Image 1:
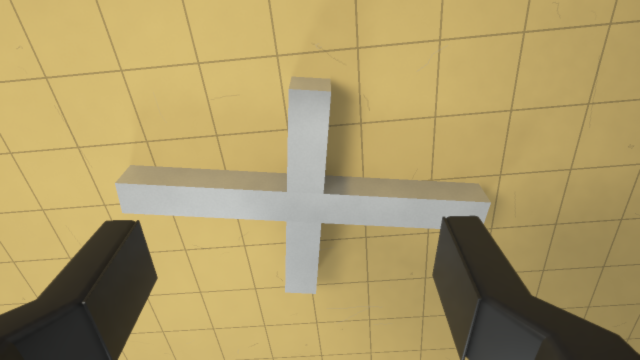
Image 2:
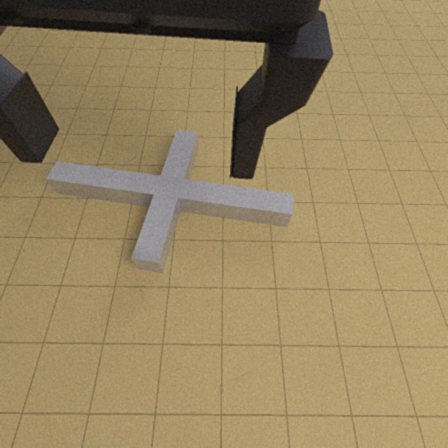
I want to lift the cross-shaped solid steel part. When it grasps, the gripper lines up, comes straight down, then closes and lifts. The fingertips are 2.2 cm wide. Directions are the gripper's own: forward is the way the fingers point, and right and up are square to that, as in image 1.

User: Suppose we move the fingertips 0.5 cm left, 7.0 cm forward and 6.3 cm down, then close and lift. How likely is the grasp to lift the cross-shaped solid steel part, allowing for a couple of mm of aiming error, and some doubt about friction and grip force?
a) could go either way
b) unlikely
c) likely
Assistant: c
